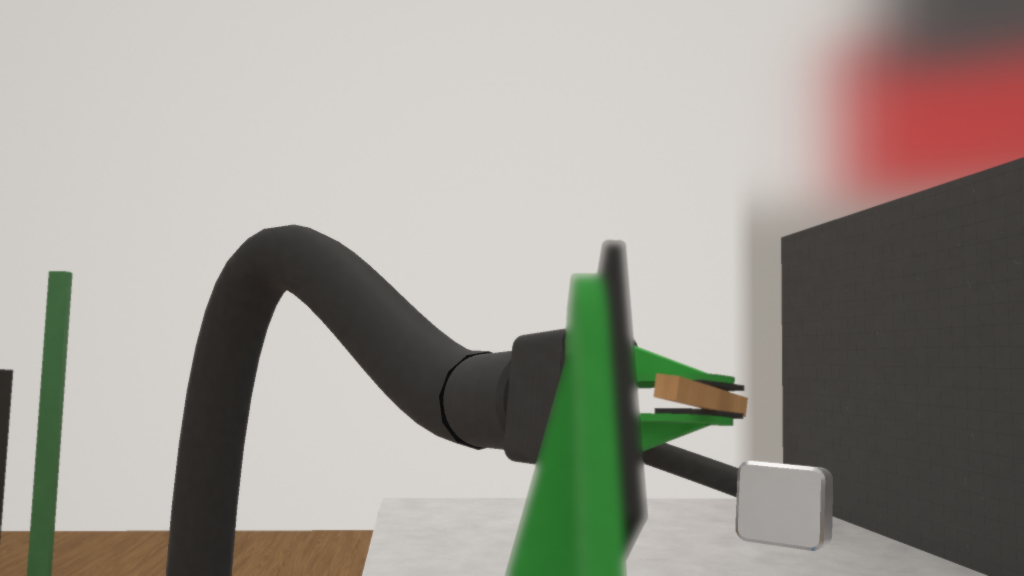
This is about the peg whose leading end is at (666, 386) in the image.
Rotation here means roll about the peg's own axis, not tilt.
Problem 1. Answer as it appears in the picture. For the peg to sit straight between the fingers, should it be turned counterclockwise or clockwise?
Counterclockwise
